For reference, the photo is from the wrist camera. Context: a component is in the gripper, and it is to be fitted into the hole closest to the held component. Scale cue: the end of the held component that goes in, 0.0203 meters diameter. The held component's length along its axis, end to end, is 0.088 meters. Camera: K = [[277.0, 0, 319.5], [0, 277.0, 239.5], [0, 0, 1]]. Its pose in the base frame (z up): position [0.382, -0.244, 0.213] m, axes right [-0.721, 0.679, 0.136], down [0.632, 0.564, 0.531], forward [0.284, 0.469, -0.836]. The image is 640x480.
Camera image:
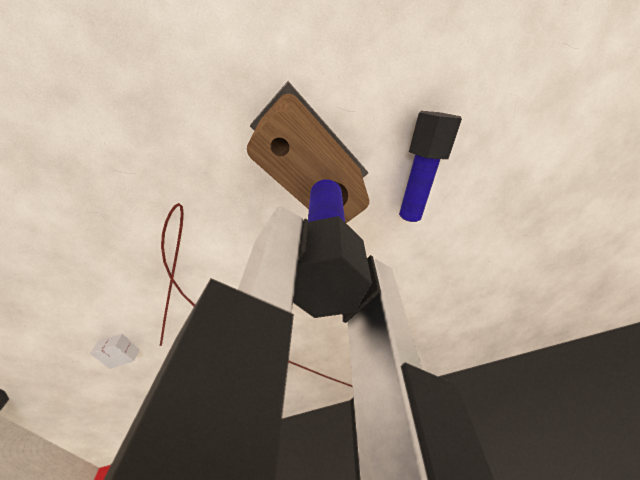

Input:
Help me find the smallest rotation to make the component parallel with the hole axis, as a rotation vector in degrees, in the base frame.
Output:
[-4, 1, 1]
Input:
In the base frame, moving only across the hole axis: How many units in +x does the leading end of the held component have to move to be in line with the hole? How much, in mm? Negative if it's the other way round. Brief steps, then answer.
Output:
Move right ≈ 3.3 mm, along [-0.78, 0.61, 0.13]
Move away from the camera ≈ 5.0 mm, along [0.60, 0.80, -0.10]
x: 3.3 × -0.78 + 5.0 × 0.6 = 0.4 mm
So: +0.4
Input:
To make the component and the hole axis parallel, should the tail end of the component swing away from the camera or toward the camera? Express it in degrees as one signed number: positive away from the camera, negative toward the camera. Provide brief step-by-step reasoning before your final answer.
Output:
If it were straight, the component would be seen about 29° from end-on
It's seen about 25° from end-on
Its tail end leans 29 - 25 = 4° toward the camera, so its leading end points away from the camera
So: +4
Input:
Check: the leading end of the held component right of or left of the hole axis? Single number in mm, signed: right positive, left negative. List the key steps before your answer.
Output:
Leading end at (326, 192), hole at (331, 196)
Gap along the axis ≈ 3.1 mm
Pushed straight in, it lands at (325, 190)
Its miss has a component of 5.0 px left
Scale that way ≈ 1.51 px/mm
Offset = 5.0 / 1.51 = 3.3 mm
So: -3.3
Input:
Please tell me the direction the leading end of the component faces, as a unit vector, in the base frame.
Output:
[-0.14, 0.07, -0.99]
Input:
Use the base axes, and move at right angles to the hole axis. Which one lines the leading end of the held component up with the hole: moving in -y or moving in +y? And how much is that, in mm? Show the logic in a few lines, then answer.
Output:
Move right ≈ 3.3 mm, along [-0.78, 0.61, 0.13]
Move away from the camera ≈ 5.0 mm, along [0.60, 0.80, -0.10]
y: 3.3 × 0.61 + 5.0 × 0.8 = 6.0 mm
So: +y, 6.0 mm
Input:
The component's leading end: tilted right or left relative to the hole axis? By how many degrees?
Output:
Right, 1°
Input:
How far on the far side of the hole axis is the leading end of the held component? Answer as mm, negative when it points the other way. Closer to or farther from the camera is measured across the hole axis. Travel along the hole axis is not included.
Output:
-5.0
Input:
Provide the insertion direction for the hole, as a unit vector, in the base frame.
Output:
[-0.16, 0.00, -0.99]
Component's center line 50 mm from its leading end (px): (326, 236)
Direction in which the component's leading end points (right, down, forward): [0.01, -0.57, 0.82]
